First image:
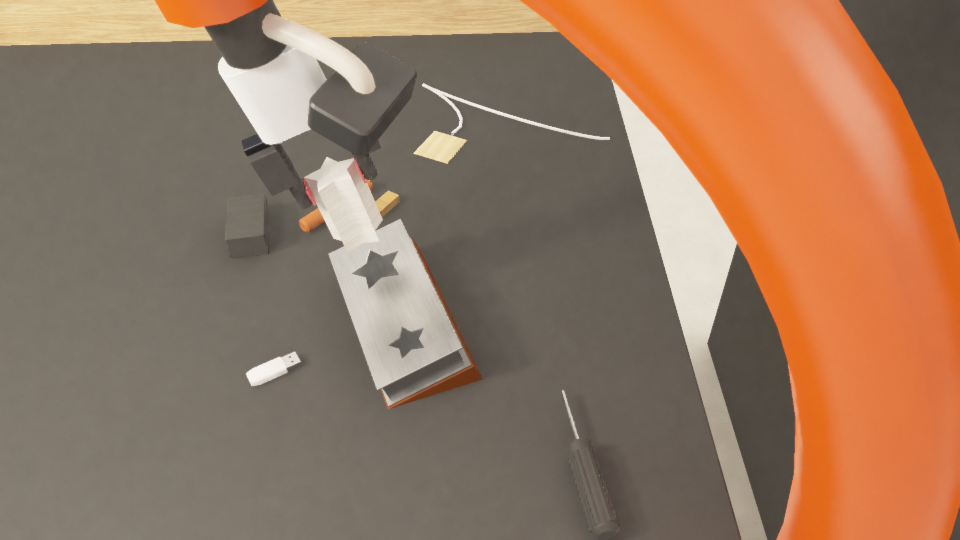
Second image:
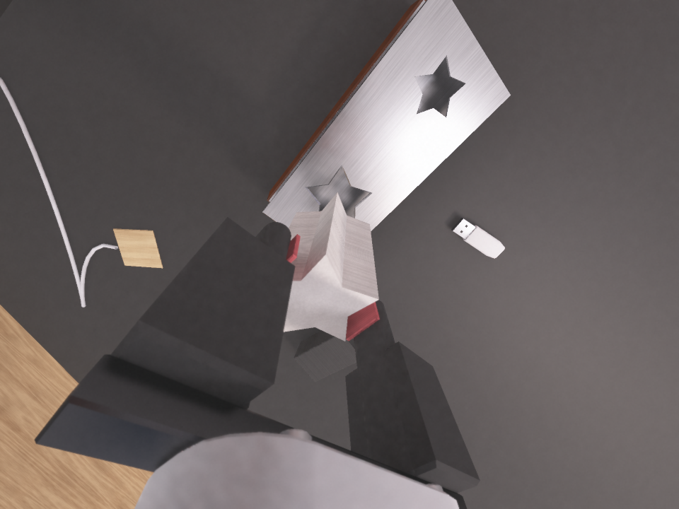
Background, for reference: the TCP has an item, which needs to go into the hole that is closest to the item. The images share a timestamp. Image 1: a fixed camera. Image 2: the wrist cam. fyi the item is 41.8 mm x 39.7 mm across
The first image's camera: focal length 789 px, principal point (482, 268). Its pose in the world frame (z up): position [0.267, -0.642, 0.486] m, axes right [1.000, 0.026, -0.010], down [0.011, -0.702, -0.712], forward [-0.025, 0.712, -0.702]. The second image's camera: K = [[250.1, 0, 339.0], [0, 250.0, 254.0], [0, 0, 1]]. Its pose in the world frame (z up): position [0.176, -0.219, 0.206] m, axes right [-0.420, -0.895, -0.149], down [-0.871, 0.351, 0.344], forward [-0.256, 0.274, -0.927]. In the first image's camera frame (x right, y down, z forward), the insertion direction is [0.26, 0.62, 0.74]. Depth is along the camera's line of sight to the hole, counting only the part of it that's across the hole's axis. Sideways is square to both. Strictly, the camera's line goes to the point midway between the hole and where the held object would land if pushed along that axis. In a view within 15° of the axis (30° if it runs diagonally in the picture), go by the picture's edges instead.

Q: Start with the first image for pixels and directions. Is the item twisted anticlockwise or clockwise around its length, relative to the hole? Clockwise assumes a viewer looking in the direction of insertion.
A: clockwise
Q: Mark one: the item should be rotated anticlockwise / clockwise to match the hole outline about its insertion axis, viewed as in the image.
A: anticlockwise
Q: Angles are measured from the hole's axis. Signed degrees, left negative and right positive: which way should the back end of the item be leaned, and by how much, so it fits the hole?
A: -4°
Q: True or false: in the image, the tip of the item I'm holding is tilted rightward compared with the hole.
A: False
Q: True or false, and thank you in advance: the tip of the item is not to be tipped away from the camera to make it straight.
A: False
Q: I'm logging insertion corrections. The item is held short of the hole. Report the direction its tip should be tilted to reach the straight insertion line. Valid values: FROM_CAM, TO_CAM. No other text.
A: FROM_CAM
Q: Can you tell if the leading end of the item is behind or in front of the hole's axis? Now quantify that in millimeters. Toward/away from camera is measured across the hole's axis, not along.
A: 7.4 mm behind
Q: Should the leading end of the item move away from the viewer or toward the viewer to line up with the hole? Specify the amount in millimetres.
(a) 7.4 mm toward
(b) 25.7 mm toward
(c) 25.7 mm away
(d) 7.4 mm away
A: a
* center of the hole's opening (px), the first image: (377, 267)
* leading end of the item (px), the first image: (359, 234)
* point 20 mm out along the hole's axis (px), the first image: (368, 251)
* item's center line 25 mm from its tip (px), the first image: (348, 210)
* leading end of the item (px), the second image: (331, 228)
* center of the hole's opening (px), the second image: (338, 200)
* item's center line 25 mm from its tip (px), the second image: (327, 251)
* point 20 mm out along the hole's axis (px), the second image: (339, 211)
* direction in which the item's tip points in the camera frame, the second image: [0.05, -0.53, 0.85]
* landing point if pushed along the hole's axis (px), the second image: (330, 208)
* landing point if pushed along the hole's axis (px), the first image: (375, 260)
